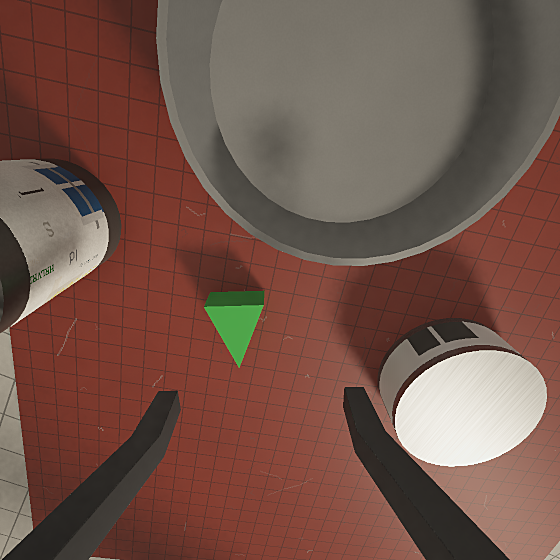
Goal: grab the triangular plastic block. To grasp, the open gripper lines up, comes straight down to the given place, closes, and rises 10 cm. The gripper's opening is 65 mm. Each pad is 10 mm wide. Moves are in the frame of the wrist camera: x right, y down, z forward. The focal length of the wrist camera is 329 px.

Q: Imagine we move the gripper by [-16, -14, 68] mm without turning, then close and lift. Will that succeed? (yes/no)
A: yes
